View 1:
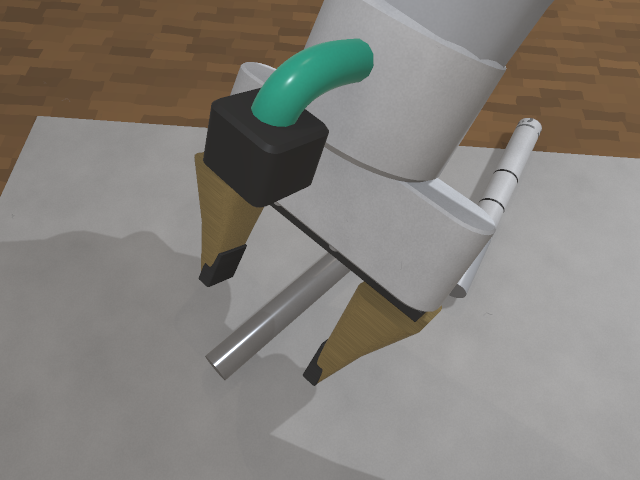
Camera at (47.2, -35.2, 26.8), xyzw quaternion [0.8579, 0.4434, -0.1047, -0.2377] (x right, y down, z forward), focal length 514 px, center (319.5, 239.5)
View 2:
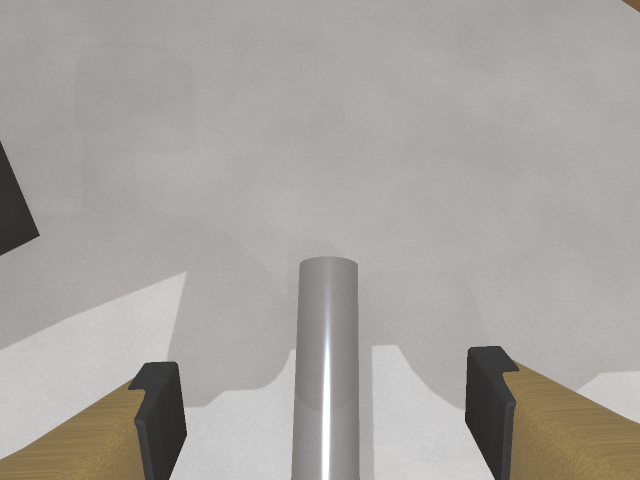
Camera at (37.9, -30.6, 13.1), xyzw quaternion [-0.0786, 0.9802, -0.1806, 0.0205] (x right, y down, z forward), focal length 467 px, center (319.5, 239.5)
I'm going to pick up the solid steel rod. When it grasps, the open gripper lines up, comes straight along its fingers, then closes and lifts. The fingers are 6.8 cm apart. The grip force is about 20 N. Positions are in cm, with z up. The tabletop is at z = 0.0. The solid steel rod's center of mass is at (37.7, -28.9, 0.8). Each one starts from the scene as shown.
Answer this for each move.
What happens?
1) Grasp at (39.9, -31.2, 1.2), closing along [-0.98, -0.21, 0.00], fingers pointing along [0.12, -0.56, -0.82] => It's held firmly, and lifts cleanly.
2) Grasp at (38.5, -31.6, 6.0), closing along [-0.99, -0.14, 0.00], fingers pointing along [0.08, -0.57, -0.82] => The fingers miss it, and close on air.
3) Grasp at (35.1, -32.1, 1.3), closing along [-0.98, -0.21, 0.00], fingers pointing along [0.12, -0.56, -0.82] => A finger hits the solid steel rod on the way in.
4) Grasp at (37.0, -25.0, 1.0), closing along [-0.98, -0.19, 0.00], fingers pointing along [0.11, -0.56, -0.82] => It's held firmly, and lifts cleanly.
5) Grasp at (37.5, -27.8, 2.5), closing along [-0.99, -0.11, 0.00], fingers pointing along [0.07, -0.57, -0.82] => The fingers miss it, and close on air.
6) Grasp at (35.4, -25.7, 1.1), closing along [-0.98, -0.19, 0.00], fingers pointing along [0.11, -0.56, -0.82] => It's held firmly, and lifts cleanly.
